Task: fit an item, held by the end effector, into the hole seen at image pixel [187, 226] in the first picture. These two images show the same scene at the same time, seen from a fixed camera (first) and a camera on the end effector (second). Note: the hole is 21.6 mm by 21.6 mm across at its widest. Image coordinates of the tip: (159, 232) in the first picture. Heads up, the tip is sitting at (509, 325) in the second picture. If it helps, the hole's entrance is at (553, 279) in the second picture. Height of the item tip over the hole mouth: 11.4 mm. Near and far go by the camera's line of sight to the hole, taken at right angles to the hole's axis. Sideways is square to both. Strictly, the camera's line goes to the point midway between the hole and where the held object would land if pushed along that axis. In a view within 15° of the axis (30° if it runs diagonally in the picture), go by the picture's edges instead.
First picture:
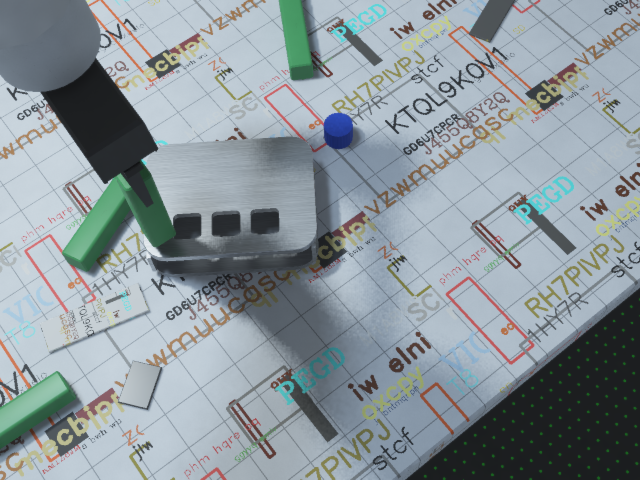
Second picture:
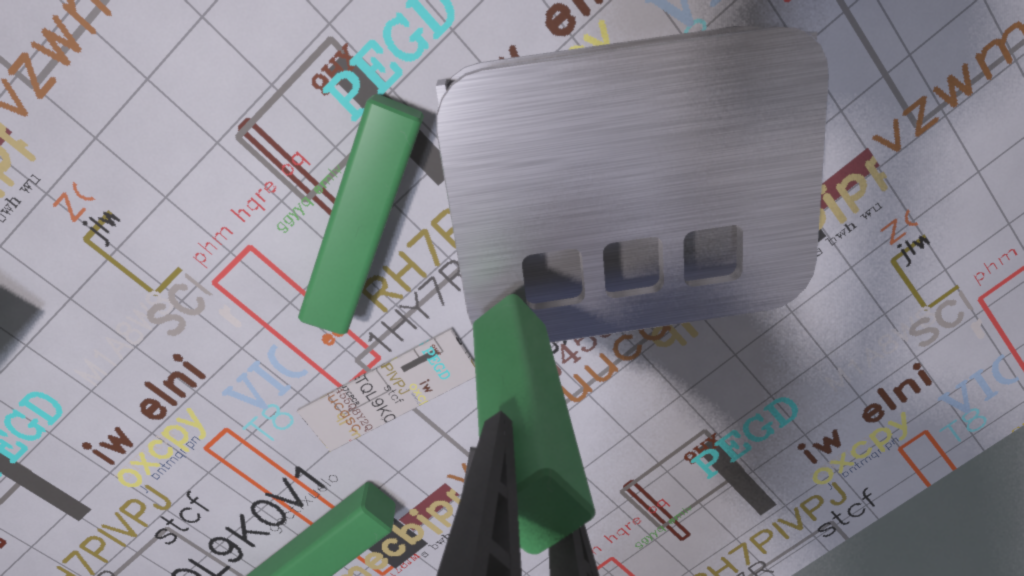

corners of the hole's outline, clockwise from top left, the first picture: (173, 214), (201, 212), (201, 238), (172, 239)
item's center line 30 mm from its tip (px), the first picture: (150, 213)
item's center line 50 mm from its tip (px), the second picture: (523, 411)
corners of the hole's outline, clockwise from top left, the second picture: (520, 256), (581, 247), (586, 302), (527, 311)
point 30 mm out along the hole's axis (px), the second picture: (566, 315)
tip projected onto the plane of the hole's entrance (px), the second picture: (506, 311)
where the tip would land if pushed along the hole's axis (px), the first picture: (162, 239)
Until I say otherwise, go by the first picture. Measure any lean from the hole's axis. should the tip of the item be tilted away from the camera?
no
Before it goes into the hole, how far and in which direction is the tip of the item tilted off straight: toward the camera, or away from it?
2° away from the camera
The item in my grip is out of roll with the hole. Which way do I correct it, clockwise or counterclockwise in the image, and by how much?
Clockwise, by 32°.
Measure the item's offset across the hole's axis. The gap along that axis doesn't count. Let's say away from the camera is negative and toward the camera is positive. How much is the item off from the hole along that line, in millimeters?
+3.1 mm
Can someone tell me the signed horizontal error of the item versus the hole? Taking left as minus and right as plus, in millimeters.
-20.5 mm
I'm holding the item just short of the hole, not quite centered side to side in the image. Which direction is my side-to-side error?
Leftward.
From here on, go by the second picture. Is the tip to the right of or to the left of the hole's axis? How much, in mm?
left, 19.3 mm
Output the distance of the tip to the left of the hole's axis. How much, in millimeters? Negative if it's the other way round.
19.3
